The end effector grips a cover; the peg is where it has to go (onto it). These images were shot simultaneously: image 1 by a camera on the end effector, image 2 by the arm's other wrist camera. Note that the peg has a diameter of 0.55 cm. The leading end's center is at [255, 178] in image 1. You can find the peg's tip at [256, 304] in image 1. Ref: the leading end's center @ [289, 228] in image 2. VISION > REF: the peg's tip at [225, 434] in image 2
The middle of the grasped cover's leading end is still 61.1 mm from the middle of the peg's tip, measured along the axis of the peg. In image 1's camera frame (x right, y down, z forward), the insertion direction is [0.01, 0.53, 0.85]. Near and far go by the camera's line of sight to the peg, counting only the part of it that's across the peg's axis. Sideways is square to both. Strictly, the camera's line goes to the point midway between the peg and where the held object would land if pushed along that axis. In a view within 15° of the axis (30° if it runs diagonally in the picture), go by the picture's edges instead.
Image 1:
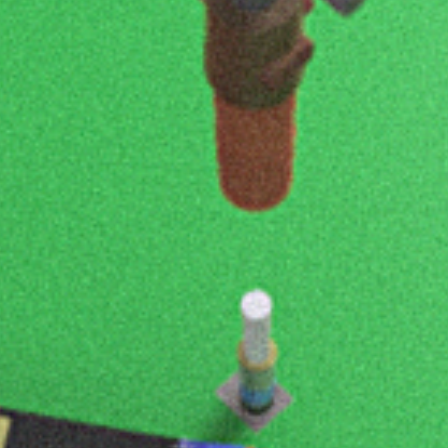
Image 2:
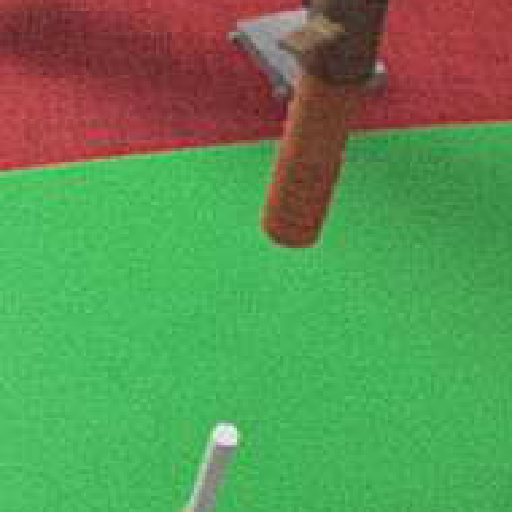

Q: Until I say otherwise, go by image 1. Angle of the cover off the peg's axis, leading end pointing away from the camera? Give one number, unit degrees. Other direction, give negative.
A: 0
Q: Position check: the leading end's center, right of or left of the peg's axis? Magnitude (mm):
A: 0 mm
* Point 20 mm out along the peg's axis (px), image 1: [256, 271]
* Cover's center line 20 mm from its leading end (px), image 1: [254, 113]
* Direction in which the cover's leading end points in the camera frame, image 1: [0.01, 0.53, 0.85]
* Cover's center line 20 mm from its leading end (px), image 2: [316, 132]
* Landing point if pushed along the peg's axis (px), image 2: [225, 434]
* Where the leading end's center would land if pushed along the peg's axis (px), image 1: [256, 304]
